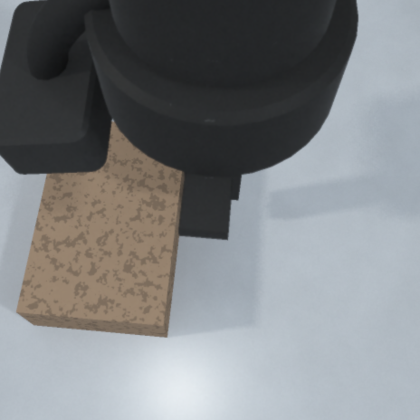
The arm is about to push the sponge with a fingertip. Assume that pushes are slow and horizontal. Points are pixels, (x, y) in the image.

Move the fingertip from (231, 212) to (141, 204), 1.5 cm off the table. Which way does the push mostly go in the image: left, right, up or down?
left

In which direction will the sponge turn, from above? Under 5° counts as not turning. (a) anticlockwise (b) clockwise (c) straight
a
